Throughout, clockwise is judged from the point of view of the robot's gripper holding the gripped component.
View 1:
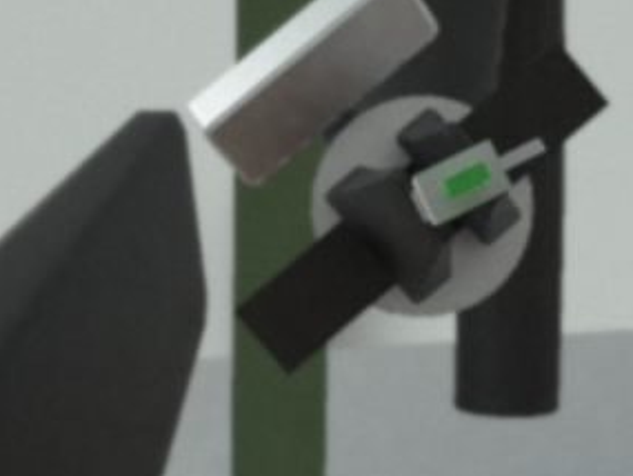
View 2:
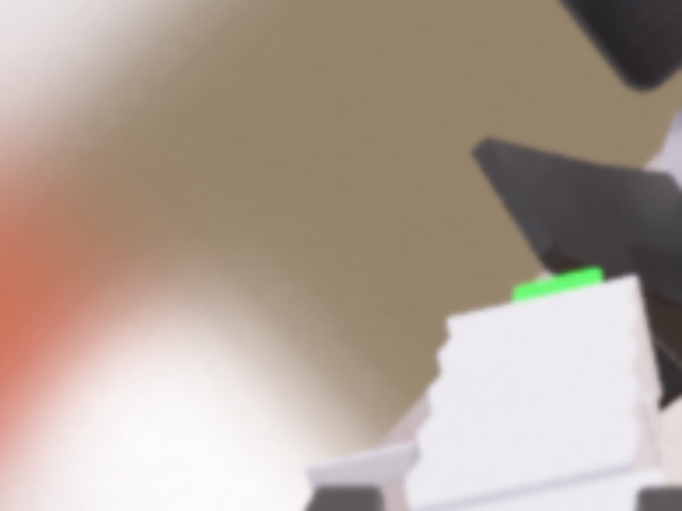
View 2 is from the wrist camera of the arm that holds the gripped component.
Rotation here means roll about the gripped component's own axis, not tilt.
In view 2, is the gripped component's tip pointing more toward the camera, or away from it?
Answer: away
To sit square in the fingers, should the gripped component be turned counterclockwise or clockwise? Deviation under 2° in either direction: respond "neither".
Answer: clockwise
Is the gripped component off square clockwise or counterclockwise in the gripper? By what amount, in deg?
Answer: counterclockwise, 14°
